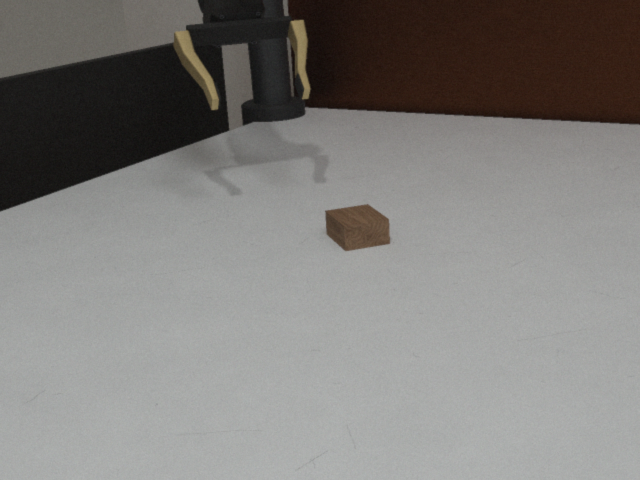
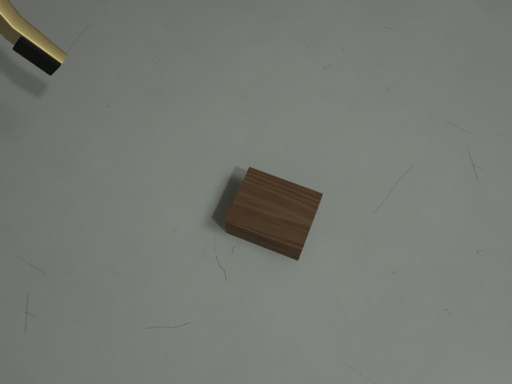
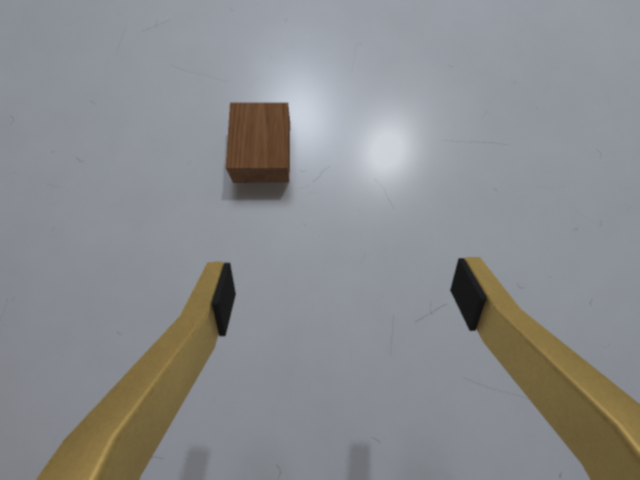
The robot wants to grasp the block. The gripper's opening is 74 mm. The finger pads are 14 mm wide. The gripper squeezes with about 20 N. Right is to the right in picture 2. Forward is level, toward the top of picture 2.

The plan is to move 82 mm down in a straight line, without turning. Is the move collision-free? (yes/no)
yes
